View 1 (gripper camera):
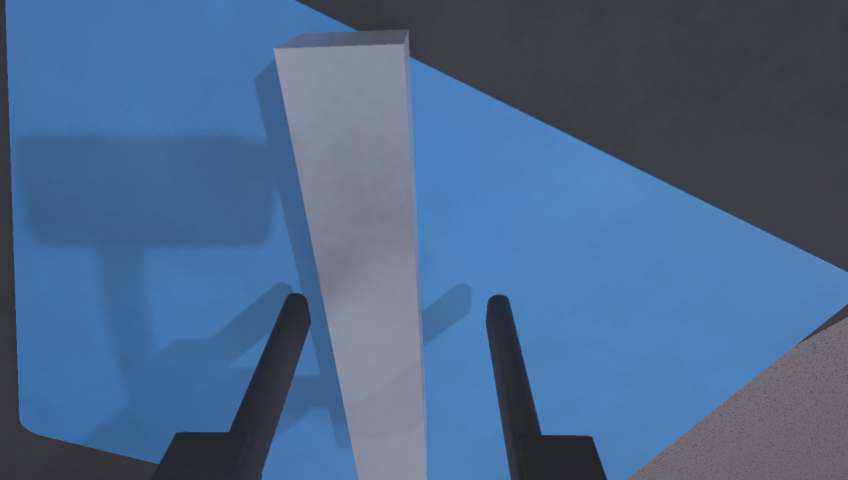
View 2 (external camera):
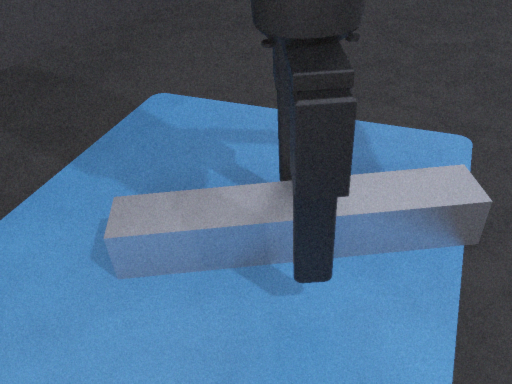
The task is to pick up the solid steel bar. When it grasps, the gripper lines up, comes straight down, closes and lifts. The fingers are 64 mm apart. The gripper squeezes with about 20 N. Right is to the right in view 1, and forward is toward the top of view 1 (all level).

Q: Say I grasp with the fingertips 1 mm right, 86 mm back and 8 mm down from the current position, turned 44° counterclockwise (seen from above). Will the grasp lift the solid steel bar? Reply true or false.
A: false
